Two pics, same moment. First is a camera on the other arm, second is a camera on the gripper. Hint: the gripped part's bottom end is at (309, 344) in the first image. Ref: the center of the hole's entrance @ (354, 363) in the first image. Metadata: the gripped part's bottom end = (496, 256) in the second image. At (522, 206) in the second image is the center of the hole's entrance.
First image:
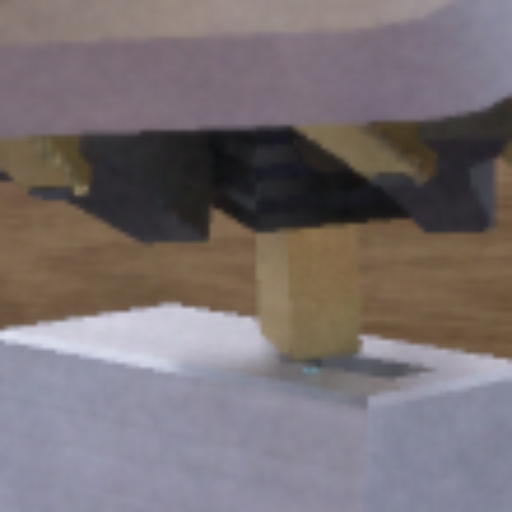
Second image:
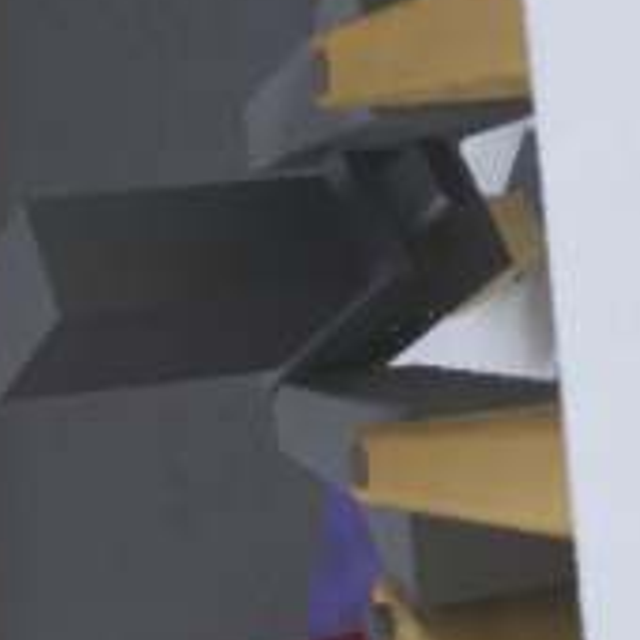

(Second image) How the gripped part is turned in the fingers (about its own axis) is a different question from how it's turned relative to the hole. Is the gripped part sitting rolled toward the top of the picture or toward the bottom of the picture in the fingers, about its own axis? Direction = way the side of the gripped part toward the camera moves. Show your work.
Across its leading end, its midline runs from (484, 231) to (508, 281)
Square in the fingers, that would run from (493, 227) to (499, 285)
So it's rolled about 26° toward the top of the picture
=> Up
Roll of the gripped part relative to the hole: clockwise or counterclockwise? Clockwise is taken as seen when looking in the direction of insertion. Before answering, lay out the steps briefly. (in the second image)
Across its leading end, its midline runs from (484, 231) to (508, 281)
Matched to the hole, that would run from (477, 243) to (516, 269)
So it's rolled about 33° clockwise
=> Clockwise
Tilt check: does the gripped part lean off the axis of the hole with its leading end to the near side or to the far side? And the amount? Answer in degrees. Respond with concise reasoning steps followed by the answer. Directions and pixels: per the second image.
If it were straight, the gripped part would be seen about 46° from end-on
It's seen about 44° from end-on
Its tail end leans 46 - 44 = 2° to the near side, so its leading end points to the far side
=> 2 degrees to the far side
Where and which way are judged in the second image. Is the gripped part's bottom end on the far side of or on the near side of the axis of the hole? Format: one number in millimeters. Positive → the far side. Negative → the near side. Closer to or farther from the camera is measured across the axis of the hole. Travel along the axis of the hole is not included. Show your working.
The second image: leading end at (496, 256), hole at (522, 206)
The first image: leading end at (309, 344), hole at (354, 363)
Let g be the gap along the axis, d the offset away from the second image's camera, and s the offset downward in the second image
s ≈ 6.6 mm
In the second image it looks 3.1 mm out along the axis: 0.7 g + 0.71 d - 0.02 s = 3.1
In the first image it looks 2.2 mm out along the axis: 0.98 g + 0.17 d + 0.05 s = 2.2
Solving: g = 1.3 mm, d = 3.2 mm
=> 3.2
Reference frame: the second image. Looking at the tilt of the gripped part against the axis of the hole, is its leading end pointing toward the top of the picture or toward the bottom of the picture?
Up
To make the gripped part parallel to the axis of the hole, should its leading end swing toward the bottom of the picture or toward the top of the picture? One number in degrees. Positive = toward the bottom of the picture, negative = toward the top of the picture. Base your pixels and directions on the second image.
4
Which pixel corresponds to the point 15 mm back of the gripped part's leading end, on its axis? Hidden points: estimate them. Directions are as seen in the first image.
(303, 216)
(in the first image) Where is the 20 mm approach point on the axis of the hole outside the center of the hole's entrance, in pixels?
(359, 189)
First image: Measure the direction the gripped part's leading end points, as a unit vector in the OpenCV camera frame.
[0.05, 1.00, -0.03]
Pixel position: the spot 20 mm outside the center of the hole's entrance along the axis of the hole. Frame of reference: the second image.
(403, 202)
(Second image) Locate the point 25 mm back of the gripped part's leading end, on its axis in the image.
(350, 271)
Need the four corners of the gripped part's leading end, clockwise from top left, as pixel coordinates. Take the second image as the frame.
(446, 264), (526, 195), (552, 247), (468, 313)
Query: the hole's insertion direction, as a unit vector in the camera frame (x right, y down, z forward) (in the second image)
[0.83, -0.02, 0.56]
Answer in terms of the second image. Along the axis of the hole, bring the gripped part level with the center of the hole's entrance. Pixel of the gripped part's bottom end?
(503, 256)
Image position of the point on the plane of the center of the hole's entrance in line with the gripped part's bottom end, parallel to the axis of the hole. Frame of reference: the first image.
(309, 355)
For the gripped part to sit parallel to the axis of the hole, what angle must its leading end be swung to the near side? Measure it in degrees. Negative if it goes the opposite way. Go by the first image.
1
